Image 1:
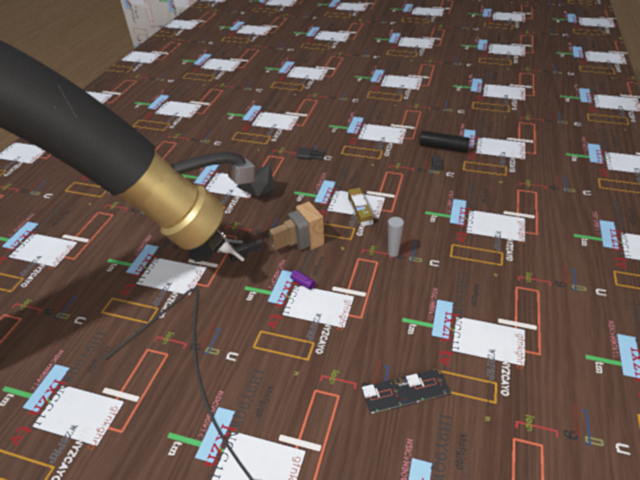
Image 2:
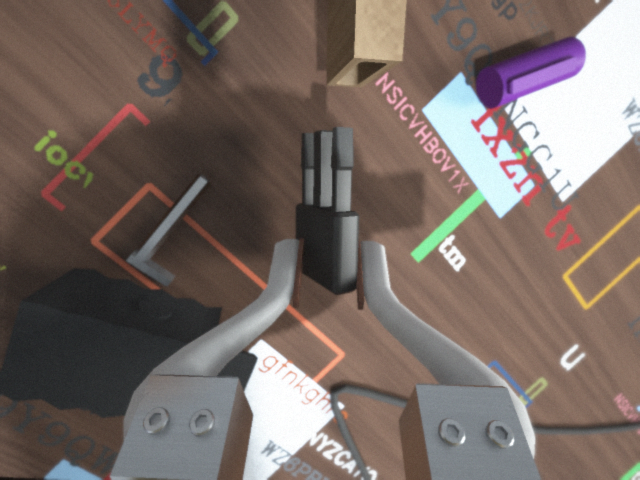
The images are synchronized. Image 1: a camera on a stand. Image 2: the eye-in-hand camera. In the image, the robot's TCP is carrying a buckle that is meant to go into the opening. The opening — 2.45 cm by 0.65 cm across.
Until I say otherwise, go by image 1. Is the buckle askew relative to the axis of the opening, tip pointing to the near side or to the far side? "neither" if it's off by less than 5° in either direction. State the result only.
neither
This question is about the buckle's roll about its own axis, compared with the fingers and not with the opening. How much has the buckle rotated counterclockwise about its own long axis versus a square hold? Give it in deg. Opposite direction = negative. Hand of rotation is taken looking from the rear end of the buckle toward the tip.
-31
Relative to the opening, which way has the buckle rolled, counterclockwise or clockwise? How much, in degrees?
18° clockwise
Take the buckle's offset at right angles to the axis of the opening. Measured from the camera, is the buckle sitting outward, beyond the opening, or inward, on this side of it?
Outward
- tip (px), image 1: [261, 244]
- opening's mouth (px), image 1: [272, 240]
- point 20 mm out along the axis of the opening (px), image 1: [258, 245]
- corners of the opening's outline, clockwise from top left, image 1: [270, 232], [272, 234], [274, 248], [271, 245]
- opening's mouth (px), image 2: [358, 75]
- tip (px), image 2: [325, 130]
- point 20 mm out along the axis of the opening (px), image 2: [355, 155]
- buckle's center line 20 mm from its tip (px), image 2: [324, 201]
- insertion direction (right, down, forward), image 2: [0.01, -0.97, -0.25]
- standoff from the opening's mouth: 13.4 mm
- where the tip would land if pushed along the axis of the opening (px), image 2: [326, 79]
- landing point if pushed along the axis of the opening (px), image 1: [270, 240]
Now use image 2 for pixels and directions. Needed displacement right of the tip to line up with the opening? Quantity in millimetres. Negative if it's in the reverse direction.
8.5
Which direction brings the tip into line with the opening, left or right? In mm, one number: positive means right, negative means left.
8.5
